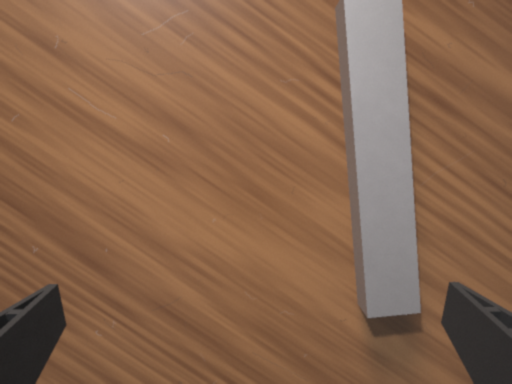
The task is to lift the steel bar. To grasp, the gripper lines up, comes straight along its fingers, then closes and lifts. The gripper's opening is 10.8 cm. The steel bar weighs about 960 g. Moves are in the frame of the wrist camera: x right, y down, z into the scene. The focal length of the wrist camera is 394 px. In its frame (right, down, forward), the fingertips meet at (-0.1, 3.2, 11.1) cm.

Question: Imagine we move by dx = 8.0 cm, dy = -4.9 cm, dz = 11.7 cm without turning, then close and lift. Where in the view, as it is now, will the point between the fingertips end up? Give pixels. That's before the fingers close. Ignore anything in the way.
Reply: (393, 162)

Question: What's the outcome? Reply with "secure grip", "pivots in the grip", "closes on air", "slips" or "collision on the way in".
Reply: secure grip

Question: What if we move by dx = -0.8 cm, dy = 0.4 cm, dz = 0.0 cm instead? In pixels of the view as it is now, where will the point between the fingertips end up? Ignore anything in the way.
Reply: (227, 318)

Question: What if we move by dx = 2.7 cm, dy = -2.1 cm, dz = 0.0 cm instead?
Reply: (350, 228)

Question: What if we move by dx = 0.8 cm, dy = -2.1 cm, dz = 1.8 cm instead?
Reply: (277, 222)

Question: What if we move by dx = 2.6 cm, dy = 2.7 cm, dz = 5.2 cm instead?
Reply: (316, 334)

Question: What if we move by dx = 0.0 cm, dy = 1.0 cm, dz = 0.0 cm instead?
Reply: (254, 339)

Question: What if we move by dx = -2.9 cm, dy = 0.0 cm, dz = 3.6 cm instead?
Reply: (177, 276)

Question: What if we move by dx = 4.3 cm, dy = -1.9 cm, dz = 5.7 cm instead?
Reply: (356, 222)

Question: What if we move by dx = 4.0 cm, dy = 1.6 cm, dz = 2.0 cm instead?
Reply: (373, 334)
